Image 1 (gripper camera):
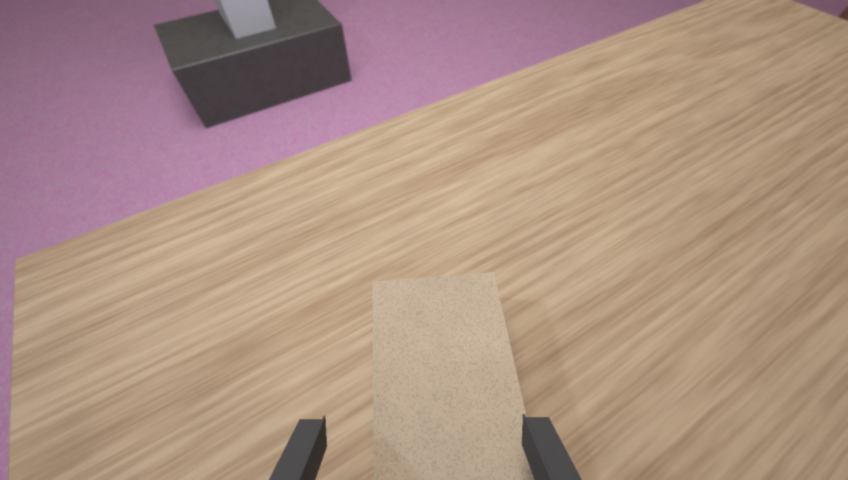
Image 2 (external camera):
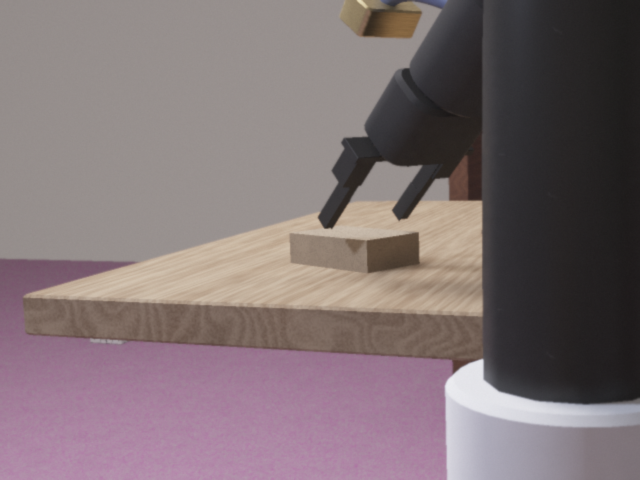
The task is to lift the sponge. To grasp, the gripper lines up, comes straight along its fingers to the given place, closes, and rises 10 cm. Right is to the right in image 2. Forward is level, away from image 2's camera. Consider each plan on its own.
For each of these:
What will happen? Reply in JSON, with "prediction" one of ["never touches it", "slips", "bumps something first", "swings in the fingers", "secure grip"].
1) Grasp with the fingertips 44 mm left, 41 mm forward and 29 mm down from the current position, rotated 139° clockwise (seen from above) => {"prediction": "slips"}
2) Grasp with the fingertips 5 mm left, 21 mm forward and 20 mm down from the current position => {"prediction": "secure grip"}
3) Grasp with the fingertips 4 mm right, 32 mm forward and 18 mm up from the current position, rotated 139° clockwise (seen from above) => {"prediction": "never touches it"}
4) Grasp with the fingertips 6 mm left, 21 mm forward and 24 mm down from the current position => {"prediction": "secure grip"}
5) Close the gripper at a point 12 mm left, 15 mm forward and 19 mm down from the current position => {"prediction": "bumps something first"}
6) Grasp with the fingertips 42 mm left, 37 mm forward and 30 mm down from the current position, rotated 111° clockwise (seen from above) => {"prediction": "bumps something first"}
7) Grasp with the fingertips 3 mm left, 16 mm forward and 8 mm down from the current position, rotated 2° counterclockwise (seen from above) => {"prediction": "slips"}
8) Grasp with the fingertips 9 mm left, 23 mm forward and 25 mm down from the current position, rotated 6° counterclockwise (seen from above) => {"prediction": "secure grip"}
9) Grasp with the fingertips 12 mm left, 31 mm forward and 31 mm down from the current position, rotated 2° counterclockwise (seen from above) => {"prediction": "secure grip"}
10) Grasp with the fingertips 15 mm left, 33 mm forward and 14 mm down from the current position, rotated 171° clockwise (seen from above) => {"prediction": "secure grip"}
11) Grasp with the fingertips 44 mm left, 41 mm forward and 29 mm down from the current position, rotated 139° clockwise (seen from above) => {"prediction": "slips"}
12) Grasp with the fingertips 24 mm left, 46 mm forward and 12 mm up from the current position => {"prediction": "never touches it"}
